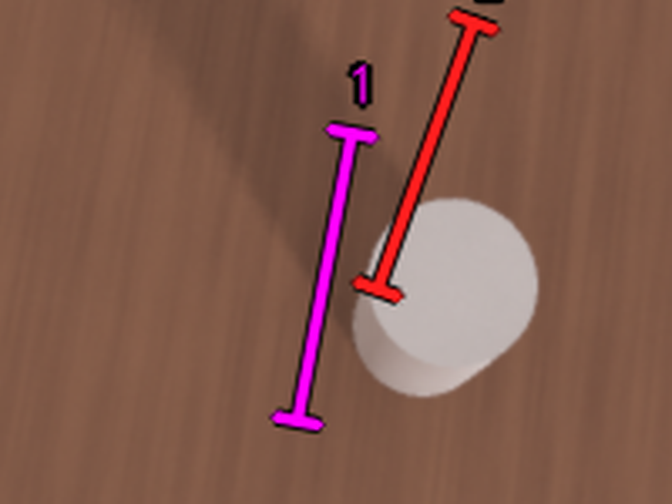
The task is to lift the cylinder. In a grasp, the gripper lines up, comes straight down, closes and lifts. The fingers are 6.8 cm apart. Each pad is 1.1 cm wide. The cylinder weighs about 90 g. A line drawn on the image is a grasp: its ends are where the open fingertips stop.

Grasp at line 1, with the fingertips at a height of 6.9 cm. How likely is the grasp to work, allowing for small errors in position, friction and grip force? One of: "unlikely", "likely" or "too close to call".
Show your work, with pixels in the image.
Open fingertips: [297, 421] and [352, 133]
Way in: clear.
Between the pads: nothing. They close 0.4 cm to the side of it.
Answer: unlikely
